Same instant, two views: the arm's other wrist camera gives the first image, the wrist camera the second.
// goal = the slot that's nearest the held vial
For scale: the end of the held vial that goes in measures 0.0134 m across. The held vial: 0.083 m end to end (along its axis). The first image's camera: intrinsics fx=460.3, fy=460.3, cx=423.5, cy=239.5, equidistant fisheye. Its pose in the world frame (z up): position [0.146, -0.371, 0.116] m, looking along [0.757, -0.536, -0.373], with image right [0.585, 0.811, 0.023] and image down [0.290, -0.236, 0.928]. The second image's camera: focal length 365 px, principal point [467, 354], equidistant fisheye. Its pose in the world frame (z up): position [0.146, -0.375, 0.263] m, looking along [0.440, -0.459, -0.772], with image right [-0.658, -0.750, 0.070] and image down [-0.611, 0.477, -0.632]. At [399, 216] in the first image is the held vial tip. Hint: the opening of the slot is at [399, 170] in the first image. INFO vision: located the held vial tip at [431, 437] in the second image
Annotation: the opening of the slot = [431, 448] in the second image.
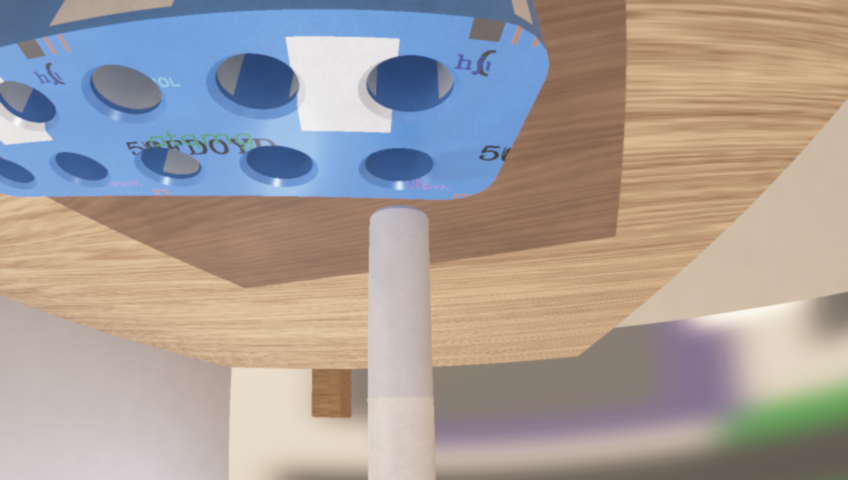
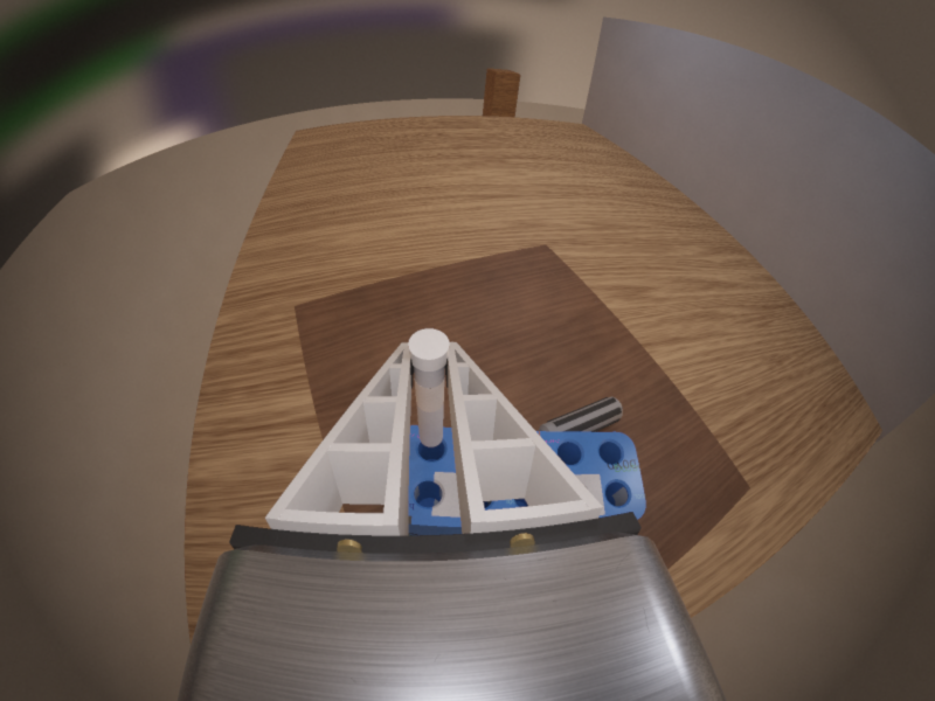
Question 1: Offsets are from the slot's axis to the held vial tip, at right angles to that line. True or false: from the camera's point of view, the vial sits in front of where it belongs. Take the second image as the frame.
False
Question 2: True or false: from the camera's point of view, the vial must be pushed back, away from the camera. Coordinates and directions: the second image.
False
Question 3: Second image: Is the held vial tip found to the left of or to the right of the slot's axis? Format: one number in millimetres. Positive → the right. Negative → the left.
+0.1
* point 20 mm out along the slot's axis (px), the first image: [399, 248]
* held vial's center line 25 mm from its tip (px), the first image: [399, 323]
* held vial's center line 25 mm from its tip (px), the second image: [430, 416]
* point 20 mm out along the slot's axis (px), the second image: [430, 433]
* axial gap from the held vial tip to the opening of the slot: 11.4 mm
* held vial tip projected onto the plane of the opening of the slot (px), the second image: [431, 445]
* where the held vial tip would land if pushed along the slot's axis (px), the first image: [399, 173]
